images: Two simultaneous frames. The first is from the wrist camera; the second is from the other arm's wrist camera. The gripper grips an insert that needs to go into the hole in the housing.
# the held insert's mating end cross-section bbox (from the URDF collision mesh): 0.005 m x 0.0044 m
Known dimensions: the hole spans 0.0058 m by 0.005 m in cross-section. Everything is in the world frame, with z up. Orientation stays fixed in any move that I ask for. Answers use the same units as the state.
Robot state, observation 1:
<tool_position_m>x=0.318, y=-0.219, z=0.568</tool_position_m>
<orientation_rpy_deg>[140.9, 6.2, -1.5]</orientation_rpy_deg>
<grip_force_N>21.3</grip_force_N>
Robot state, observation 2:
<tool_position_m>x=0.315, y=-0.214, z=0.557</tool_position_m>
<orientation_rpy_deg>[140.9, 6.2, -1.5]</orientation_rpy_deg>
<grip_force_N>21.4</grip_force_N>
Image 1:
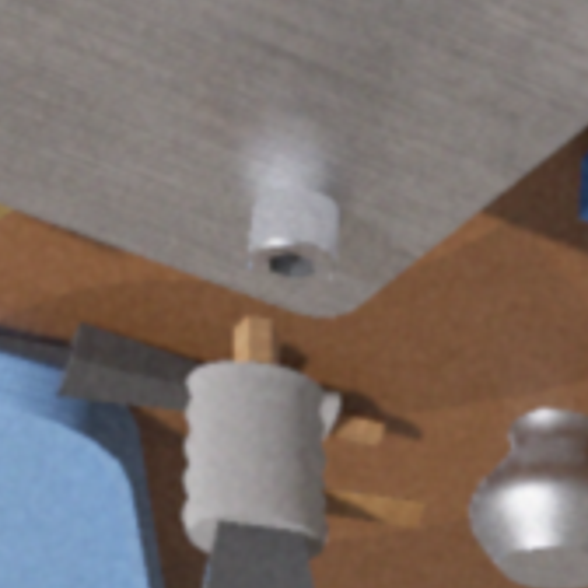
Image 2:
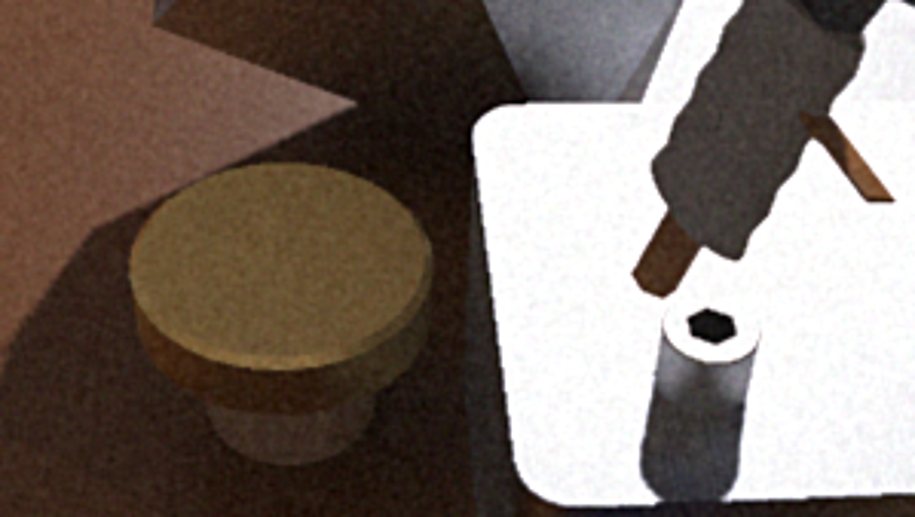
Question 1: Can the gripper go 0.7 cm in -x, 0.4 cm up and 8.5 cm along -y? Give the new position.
x=0.308, y=-0.299, z=0.561
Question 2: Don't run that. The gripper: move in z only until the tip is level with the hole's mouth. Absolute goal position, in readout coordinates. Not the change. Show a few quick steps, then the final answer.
Now at x=0.315, y=-0.214, z=0.557
Move by x=0.000, y=0.000, z=-0.006
x: 0.315 + 0.000 = 0.315
y: -0.214 + 0.000 = -0.214
z: 0.557 - 0.006 = 0.551
Answer: x=0.315, y=-0.214, z=0.551
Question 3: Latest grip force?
21.4 N
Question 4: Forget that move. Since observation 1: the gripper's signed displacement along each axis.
x=-0.003, y=0.005, z=-0.011
